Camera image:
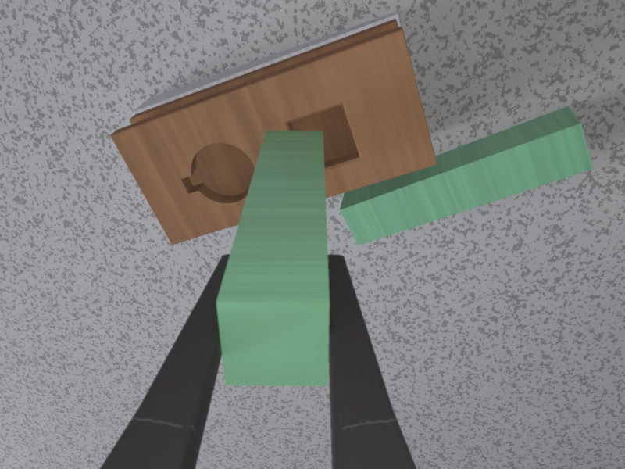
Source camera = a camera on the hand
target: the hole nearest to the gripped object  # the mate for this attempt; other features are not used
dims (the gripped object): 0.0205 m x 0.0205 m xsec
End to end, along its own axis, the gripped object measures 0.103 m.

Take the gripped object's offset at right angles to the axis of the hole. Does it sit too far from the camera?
Yes.
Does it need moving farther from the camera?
No.
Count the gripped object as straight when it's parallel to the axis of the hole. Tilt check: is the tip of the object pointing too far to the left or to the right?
left
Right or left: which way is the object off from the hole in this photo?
It's off to the left.
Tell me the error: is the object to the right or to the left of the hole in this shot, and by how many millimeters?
To the left, 9.8 millimeters
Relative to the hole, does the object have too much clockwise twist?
Yes.
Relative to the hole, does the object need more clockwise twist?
No.
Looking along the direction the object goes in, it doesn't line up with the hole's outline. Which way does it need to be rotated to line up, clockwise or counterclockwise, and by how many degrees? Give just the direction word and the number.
counterclockwise 20
